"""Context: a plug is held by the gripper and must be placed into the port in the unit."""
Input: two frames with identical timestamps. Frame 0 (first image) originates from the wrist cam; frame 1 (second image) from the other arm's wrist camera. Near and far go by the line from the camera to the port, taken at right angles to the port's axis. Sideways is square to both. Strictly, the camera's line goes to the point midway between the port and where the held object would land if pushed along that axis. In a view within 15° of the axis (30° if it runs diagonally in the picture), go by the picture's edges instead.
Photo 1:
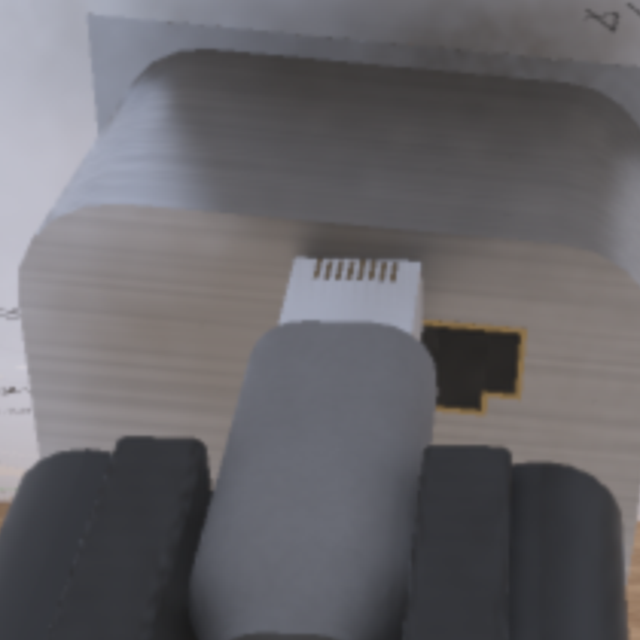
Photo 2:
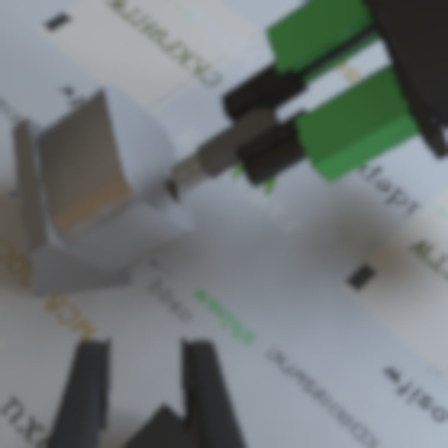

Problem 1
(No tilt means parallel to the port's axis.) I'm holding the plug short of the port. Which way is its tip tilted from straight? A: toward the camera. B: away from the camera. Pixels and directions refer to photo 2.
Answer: B
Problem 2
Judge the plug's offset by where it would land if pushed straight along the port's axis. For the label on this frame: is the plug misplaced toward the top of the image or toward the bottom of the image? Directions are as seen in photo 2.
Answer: Top
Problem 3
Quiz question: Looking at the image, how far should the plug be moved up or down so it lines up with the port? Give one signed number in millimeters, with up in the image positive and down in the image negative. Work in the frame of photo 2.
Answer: -3.2 mm
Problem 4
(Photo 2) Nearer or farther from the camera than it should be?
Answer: farther
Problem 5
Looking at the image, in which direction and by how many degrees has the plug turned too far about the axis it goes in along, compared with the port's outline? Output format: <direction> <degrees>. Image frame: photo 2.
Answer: counterclockwise 3
